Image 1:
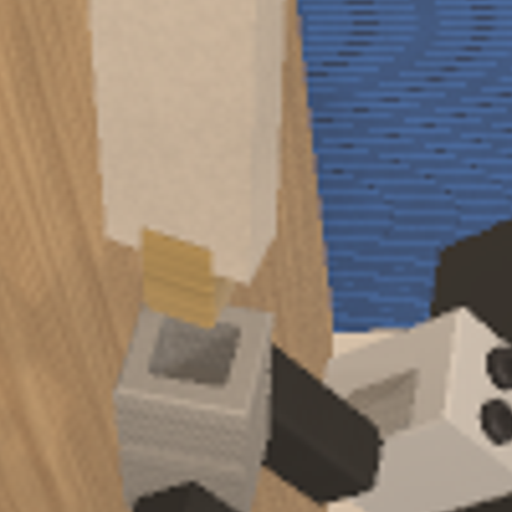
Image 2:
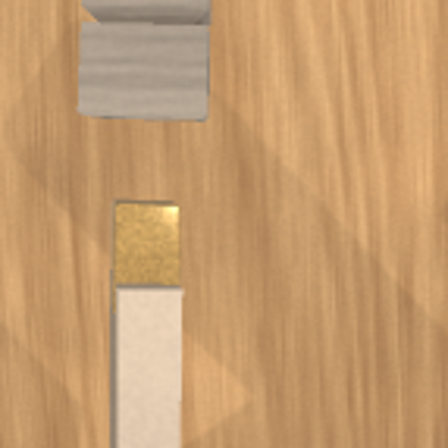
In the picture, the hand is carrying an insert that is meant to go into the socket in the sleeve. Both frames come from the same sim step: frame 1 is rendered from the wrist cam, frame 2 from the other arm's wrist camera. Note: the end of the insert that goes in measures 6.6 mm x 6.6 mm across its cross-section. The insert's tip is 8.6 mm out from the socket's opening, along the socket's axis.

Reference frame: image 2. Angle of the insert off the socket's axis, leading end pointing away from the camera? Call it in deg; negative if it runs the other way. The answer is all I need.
0
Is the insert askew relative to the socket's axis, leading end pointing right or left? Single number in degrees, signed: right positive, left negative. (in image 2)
0
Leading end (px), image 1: (192, 293)
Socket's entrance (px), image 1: (194, 349)
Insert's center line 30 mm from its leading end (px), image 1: (187, 45)
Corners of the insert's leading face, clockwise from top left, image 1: (173, 257), (240, 279), (212, 332), (143, 308)
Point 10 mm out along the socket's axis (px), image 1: (193, 283)
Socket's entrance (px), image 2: (146, 118)
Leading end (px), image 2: (145, 202)
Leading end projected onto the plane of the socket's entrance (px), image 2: (147, 118)
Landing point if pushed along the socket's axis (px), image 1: (193, 350)
